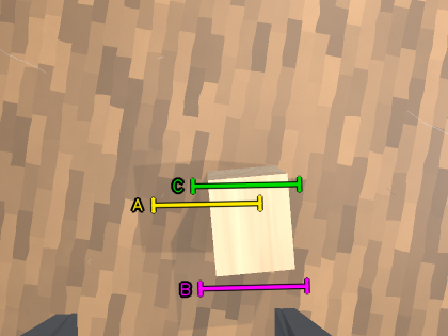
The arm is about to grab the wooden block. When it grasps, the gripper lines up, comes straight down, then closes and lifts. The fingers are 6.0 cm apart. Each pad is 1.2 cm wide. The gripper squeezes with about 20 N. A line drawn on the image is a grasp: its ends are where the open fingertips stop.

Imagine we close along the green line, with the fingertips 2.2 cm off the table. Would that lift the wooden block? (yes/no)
yes
